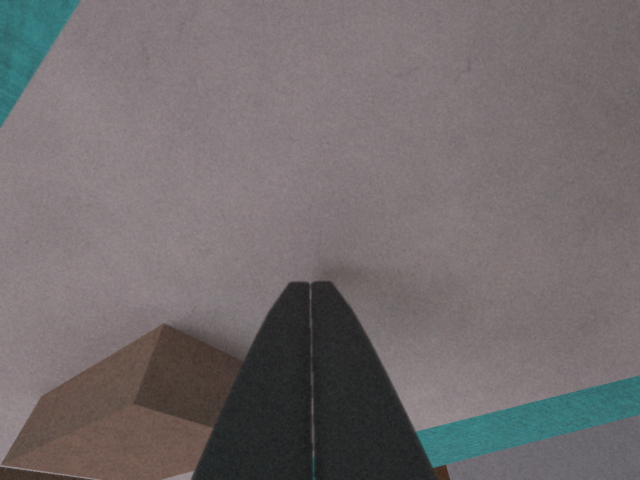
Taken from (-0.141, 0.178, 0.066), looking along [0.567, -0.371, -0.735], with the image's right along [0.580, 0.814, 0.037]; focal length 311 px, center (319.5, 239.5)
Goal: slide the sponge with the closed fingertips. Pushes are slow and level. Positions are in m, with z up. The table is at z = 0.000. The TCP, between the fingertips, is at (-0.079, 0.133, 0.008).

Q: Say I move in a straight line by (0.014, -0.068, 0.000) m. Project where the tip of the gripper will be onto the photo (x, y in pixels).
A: (197, 377)

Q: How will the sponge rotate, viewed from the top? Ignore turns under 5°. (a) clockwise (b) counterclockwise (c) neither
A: c

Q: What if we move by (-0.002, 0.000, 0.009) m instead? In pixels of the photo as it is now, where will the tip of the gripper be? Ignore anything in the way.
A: (307, 321)
